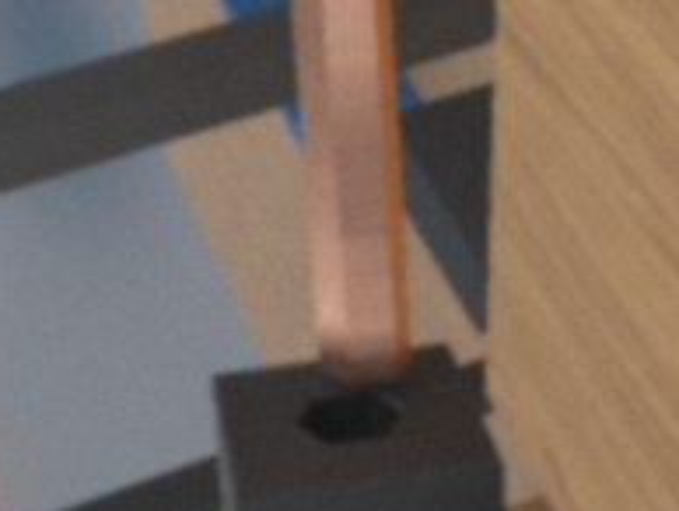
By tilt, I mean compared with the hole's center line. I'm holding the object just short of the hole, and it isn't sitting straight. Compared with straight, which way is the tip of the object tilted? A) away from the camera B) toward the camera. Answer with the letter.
B

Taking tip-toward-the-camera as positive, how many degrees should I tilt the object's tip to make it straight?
-5 degrees

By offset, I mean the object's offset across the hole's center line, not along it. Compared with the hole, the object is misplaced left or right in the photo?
Right

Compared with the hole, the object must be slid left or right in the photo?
Left

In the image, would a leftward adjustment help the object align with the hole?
Yes

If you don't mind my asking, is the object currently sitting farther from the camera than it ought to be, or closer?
farther

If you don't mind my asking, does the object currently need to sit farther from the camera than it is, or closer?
closer
